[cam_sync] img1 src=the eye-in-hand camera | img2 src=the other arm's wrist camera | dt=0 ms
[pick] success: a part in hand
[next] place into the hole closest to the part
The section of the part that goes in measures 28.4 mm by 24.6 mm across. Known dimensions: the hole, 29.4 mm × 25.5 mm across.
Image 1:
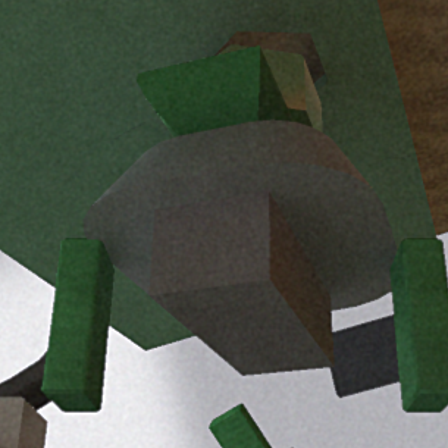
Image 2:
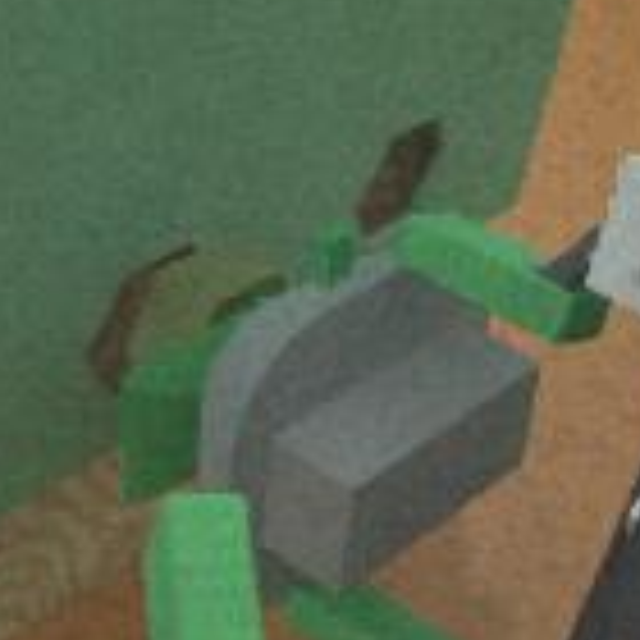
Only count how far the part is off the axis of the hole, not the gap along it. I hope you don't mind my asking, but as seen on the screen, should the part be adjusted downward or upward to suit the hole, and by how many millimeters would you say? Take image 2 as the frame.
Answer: Downward, 3 mm
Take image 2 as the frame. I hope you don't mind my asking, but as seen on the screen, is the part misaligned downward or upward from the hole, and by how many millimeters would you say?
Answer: Upward, 3 mm
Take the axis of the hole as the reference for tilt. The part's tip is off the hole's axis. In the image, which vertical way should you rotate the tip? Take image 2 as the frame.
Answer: Up
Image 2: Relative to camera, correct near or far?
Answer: Near
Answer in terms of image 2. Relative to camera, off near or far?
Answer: Far
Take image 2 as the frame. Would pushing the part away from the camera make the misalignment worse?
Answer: Yes
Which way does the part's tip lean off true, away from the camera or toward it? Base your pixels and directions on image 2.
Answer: Away
